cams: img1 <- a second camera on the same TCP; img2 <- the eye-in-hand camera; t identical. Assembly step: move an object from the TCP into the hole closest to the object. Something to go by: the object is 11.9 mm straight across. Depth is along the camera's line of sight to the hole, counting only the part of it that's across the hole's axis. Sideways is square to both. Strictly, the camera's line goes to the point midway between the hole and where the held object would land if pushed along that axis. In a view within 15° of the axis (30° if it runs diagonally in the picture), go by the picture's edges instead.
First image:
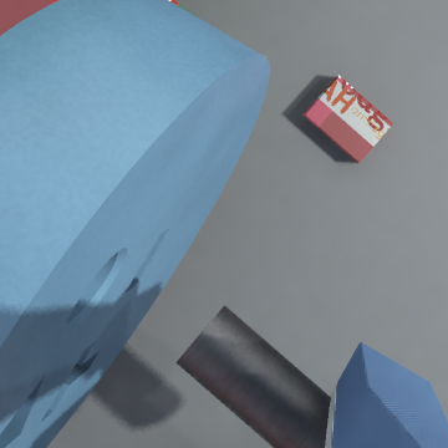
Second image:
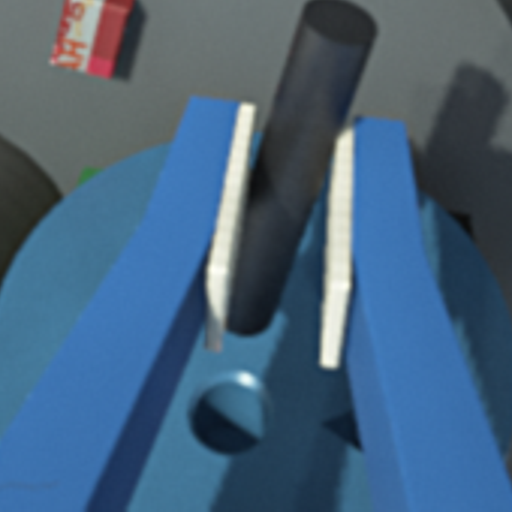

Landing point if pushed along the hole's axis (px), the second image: [235, 379]
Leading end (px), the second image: [242, 305]
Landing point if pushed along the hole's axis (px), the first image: [111, 281]
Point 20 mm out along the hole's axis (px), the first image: [201, 349]

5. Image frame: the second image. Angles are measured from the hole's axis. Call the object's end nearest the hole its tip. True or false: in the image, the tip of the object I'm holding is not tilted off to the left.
False

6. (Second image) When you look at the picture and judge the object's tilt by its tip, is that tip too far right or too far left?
The tip is too far left.
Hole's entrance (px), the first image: [97, 289]

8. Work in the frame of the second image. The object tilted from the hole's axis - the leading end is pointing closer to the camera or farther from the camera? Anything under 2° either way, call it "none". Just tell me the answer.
none
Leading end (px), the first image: [200, 333]
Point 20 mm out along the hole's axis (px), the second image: [238, 328]
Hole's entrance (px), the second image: [231, 412]

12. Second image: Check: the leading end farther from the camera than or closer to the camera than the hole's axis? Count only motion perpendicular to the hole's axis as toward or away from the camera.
Farther

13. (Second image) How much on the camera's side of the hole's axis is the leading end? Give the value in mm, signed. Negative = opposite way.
-6.1
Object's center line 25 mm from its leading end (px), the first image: [308, 427]

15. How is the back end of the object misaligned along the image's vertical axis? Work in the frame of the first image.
Tilted down

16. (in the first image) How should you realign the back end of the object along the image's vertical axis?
Tilt it up

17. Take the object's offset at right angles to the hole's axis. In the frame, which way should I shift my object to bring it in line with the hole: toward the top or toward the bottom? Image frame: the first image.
bottom

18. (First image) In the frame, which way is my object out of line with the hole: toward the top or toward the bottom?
top
